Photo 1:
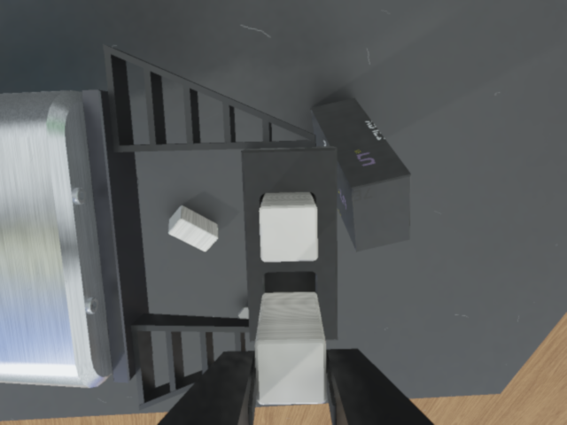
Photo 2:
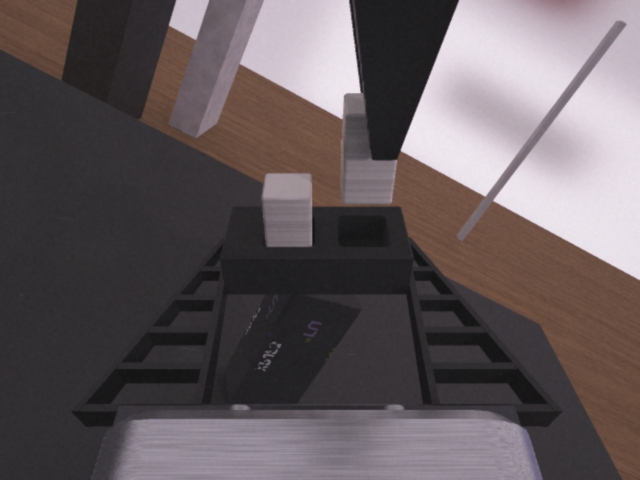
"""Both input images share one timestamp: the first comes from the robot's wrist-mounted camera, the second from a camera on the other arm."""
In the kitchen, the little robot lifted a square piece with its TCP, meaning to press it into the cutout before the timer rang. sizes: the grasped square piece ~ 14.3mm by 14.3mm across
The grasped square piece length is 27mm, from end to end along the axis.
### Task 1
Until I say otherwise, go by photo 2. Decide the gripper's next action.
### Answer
It's lined up and straight, so push it straight in.
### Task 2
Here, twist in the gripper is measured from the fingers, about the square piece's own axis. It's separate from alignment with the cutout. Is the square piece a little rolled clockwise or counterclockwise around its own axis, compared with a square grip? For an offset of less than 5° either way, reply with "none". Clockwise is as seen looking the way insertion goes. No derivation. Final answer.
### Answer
none
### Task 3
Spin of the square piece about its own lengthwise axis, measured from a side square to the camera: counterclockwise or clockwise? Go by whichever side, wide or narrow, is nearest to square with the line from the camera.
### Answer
counterclockwise
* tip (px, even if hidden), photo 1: [290, 317]
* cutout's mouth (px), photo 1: [290, 297]
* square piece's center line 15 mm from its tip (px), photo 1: [290, 344]
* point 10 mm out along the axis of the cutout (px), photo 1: [290, 311]
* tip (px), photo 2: [364, 191]
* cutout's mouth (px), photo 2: [363, 230]
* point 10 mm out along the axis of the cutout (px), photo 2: [365, 204]
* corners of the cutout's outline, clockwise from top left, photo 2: [336, 215], [385, 215], [391, 247], [338, 247]
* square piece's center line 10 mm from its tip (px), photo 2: [367, 162]
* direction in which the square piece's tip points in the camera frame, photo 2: [0.00, 0.76, 0.65]
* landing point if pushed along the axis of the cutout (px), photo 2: [361, 231]
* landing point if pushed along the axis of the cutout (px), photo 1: [289, 296]
